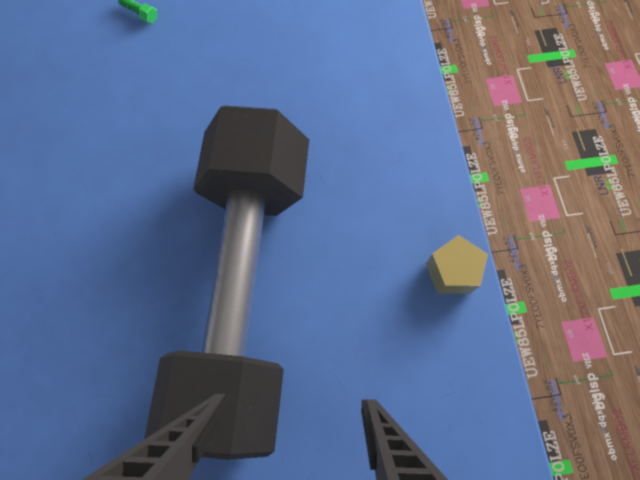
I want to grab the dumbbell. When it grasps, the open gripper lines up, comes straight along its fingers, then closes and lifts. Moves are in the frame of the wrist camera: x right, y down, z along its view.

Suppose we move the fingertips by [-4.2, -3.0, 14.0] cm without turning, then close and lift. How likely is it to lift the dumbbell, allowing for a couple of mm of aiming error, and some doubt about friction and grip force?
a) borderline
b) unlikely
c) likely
a
